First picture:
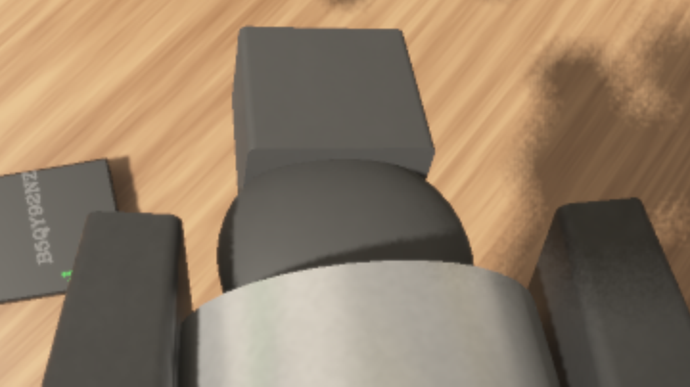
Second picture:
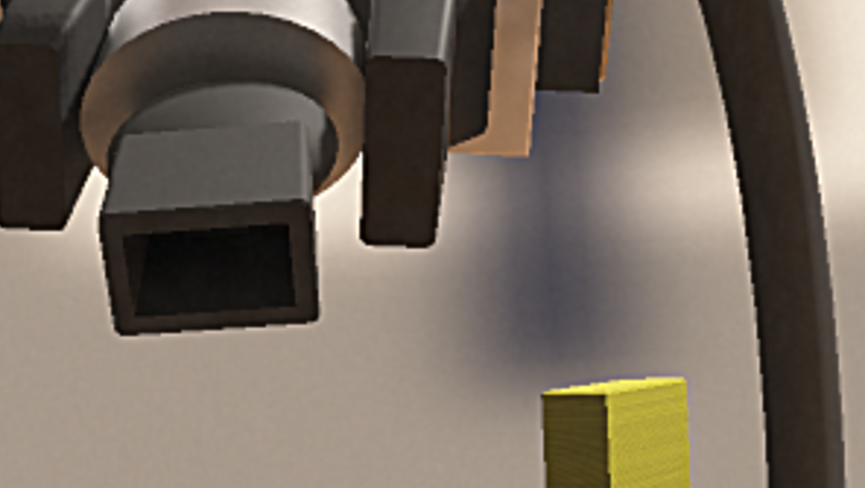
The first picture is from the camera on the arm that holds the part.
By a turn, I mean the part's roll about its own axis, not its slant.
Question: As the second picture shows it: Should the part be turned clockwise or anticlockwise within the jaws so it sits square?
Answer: clockwise

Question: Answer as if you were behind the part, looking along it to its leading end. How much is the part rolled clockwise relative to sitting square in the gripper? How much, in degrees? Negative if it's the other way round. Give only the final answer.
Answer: 6
